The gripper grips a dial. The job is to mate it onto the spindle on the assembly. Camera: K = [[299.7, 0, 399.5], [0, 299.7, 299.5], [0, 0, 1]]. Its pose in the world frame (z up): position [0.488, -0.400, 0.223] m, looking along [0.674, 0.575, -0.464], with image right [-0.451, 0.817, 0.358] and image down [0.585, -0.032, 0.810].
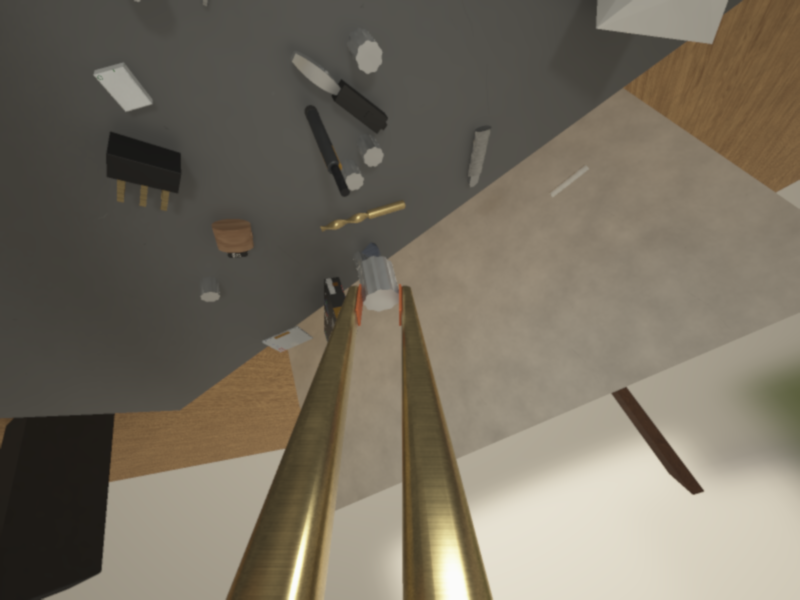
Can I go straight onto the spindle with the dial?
Not yet. Swing the dial's tail end 8° right and 6° away from the camera, pivoting on its leading end. Move the dial 1 mm right and 1 mm away from the camera. Then guide it straight on.
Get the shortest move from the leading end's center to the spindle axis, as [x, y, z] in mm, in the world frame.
[0.1, 1.3, 0.0]
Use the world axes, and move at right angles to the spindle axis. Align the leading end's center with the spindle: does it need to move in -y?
no
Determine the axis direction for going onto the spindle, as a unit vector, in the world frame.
[0.00, 0.00, -1.00]
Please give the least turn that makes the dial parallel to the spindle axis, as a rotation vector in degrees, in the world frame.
[-10, 0, 0]
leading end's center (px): (375, 267)
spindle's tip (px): (345, 192)
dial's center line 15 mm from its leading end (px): (379, 290)
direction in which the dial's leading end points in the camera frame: [-0.20, -0.81, 0.55]
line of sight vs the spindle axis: 41°
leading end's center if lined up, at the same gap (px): (377, 267)
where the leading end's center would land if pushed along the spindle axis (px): (343, 192)
